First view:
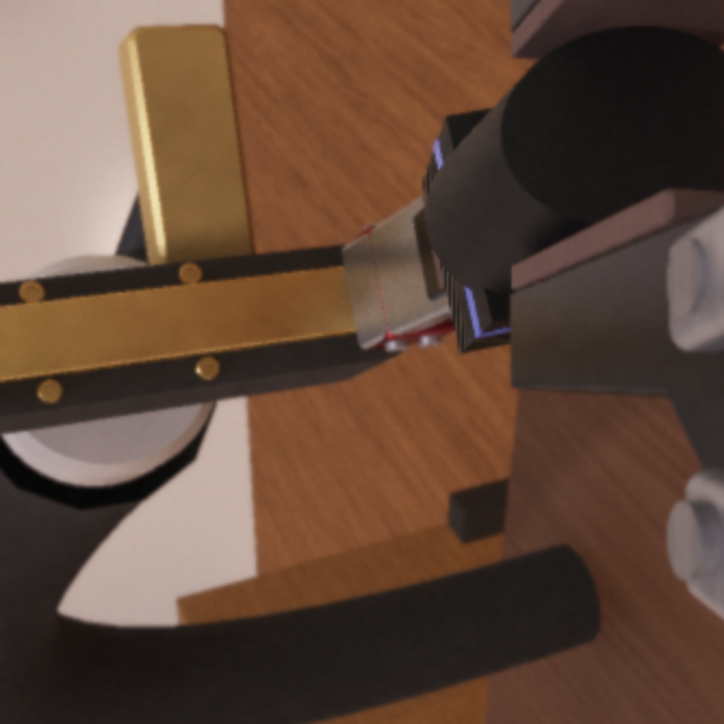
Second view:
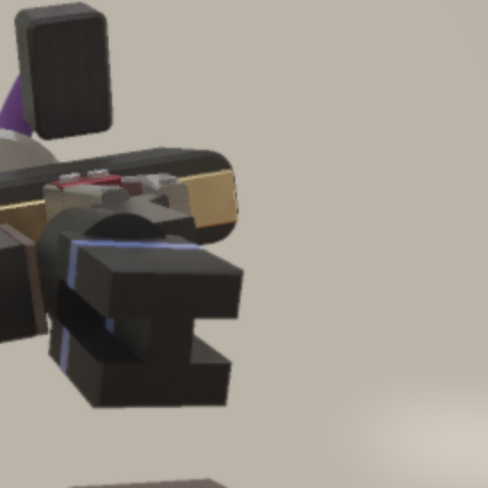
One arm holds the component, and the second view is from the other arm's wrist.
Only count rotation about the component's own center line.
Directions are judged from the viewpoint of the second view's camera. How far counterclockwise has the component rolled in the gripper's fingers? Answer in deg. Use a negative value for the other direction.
-12
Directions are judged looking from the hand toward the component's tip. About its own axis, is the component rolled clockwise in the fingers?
no
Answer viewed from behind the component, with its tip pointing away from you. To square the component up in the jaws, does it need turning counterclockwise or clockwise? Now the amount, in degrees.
12° clockwise
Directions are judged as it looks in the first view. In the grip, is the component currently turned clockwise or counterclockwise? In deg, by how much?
12° counterclockwise
